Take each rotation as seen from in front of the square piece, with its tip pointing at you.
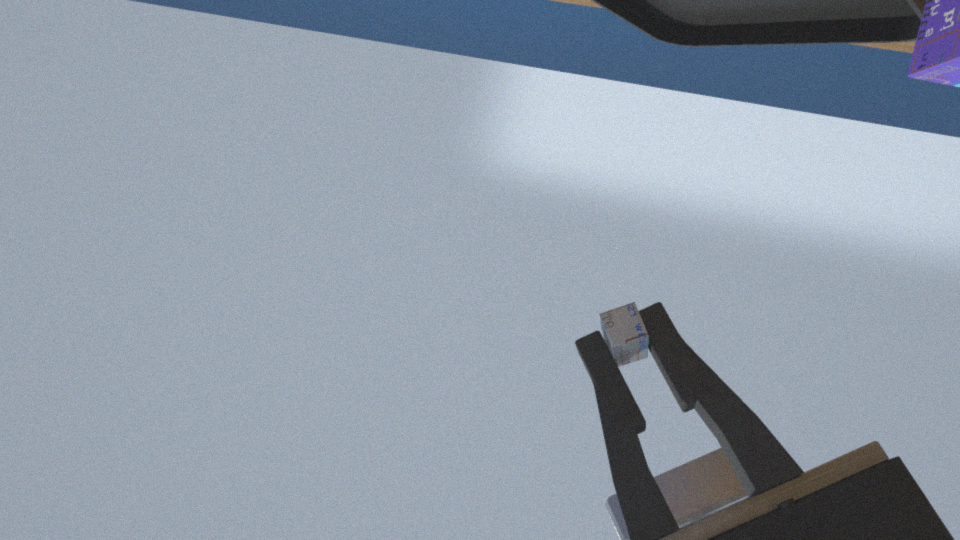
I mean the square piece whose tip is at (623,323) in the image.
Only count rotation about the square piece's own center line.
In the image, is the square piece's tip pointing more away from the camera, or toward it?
toward
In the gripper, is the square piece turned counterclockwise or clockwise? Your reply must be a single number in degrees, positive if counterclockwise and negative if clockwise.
-6
